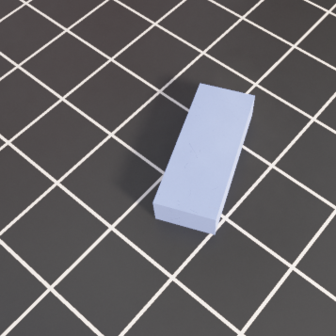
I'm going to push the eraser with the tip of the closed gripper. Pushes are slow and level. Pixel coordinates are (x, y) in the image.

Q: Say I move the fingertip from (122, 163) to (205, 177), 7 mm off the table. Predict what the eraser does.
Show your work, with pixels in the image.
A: In the image, it goes mostly right.
The center of mass is at (207, 154).
The push's line passes below the center of mass.
Pushing right, below the center of mass, turns it counterclockwise.
Answer: It slides, and turns counterclockwise by about 30° (seen from above).
